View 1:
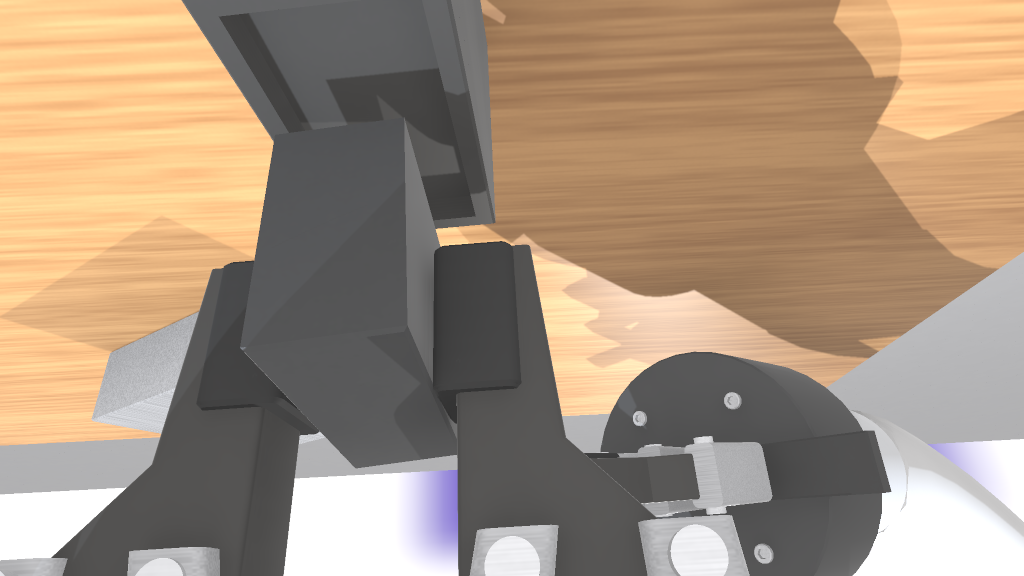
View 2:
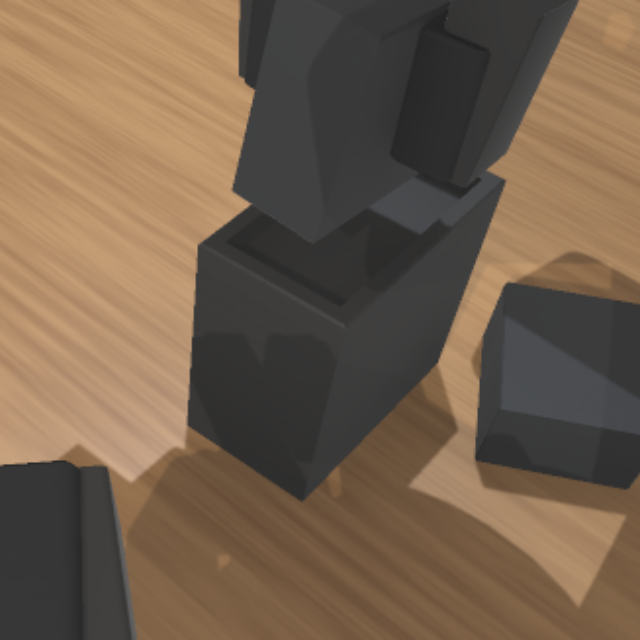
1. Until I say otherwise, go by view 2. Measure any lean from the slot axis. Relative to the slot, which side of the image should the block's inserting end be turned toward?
Right

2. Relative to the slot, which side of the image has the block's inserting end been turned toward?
Left

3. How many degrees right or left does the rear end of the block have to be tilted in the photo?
6° left.

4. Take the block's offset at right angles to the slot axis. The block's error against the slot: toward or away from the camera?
Toward

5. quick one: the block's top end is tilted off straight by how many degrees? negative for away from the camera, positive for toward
-4°

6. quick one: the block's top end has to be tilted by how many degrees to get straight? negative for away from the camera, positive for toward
+4°

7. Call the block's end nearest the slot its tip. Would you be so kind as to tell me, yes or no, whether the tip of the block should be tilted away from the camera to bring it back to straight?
Yes

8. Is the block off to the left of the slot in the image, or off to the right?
It's off to the left.

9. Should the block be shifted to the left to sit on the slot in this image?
No

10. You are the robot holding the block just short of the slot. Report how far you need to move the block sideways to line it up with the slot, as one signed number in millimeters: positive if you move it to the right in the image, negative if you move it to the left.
+3.5 mm
